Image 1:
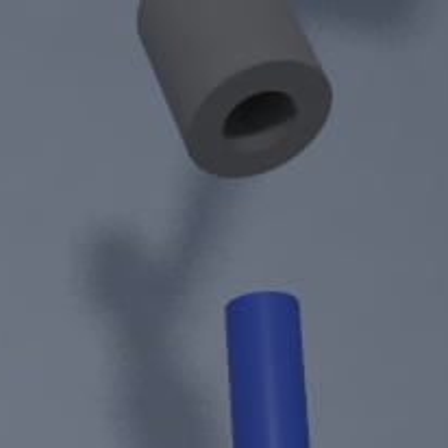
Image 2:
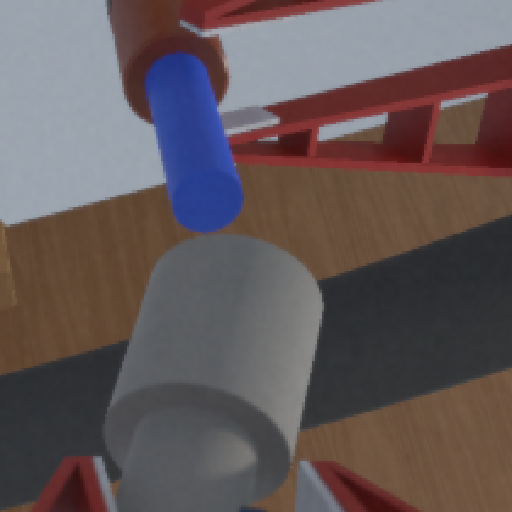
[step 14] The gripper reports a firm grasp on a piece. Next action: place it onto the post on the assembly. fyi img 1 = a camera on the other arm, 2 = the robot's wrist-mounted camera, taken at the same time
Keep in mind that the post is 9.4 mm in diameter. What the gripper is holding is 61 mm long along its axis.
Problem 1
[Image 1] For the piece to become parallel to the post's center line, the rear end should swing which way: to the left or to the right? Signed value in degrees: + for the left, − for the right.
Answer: -16

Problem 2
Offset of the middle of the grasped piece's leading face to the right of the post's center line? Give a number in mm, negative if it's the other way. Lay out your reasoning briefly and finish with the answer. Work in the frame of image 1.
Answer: Leading end at (259, 121), post at (261, 306)
Gap along the axis ≈ 25.9 mm
Pushed straight on, it lands at (272, 306)
Its miss has a component of 10.5 px to the right
Scale that way ≈ 8.04 px/mm
Offset = 10.5 / 8.04 = 1.3 mm
Answer: 1.3

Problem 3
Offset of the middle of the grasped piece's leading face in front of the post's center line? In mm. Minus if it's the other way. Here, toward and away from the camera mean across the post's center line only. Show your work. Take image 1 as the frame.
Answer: Image 1: leading end at (259, 121), post at (261, 306)
Image 2: leading end at (235, 297), post at (207, 201)
Let g be the gap along the axis, d the offset away from image 1's camera, and s the offset to the right in image 1
s ≈ 1.3 mm
In image 1 it looks 23.8 mm out along the axis: 0.92 g - 0.38 d = 23.8
In image 2 it looks 0.3 mm across the axis (right is positive): -0.88 d + 0.48 s = 0.3
Solving: g = 26.0 mm, d = 0.4 mm
Answer: -0.4

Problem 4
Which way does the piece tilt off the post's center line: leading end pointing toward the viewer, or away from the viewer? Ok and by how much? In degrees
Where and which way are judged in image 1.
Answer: 14 deg toward
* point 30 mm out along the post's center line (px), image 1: (247, 93)
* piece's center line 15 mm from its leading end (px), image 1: (224, 46)
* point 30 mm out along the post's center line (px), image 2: (239, 327)
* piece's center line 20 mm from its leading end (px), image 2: (201, 424)
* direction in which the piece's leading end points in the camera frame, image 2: [0.30, -0.72, 0.63]
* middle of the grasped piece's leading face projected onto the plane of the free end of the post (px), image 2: (207, 191)

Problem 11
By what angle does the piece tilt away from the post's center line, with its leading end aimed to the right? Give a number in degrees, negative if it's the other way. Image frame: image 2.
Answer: 20

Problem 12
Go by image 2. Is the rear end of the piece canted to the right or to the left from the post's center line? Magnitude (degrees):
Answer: 20 deg left
